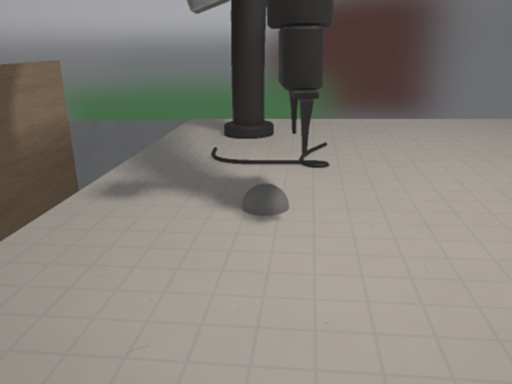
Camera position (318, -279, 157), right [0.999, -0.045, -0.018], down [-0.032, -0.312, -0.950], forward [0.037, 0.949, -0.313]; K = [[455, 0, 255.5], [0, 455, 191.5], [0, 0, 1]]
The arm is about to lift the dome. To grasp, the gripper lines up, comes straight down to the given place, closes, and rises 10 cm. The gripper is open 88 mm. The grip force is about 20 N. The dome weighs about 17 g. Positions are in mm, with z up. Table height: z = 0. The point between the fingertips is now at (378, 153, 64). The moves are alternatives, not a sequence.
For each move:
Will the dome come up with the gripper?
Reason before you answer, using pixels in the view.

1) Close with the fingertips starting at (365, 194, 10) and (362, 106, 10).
Open fingertips: (281, 183) and (287, 212)
Their height above the table: 10 mm
Way in: clear.
The fingers overlap it by 7 mm from their tips.
They meet a corner or a slope.
That's too steep for friction to hold.
Answer: No.

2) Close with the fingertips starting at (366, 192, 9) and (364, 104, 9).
Open fingertips: (283, 185) and (289, 214)
Their height above the table: 9 mm
Way in: clear.
The fingers overlap it by 6 mm from their tips.
They only catch its edge, so the first finger pushes it aside.
Answer: No.
